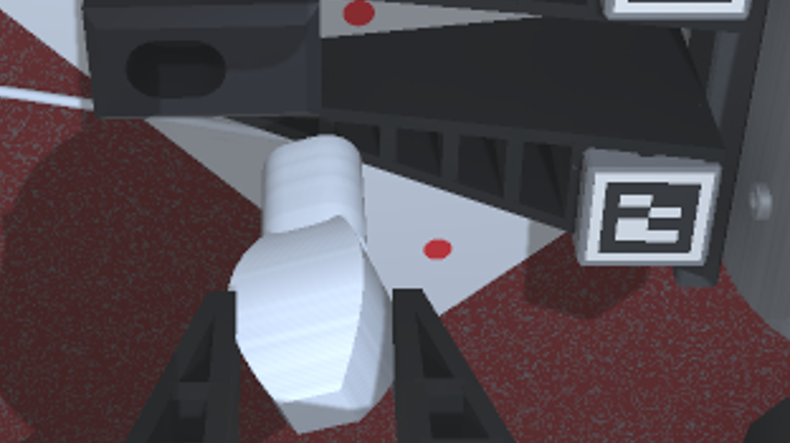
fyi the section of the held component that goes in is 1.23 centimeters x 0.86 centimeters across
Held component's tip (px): (311, 161)
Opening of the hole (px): (175, 69)
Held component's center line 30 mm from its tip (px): (317, 374)
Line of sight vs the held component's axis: 48°
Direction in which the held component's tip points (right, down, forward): [0.00, -0.61, 0.79]
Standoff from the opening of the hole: 10.7 mm
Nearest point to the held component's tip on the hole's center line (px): (169, 122)
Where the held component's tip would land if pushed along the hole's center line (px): (310, 107)

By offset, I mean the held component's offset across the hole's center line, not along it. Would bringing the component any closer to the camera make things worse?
No

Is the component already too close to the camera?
No

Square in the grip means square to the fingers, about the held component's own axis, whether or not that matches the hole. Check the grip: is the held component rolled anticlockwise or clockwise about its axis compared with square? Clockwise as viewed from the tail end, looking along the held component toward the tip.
Anticlockwise

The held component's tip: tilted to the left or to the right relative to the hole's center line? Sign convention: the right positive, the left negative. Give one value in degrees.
-1

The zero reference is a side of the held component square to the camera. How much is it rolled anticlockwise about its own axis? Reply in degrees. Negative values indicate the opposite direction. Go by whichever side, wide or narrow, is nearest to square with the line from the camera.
19

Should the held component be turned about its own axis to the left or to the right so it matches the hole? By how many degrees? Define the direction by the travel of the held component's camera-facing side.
Right, 19°

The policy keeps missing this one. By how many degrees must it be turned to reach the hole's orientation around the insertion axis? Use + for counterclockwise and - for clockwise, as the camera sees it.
-19°

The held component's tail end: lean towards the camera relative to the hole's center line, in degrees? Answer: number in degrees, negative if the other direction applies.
-7
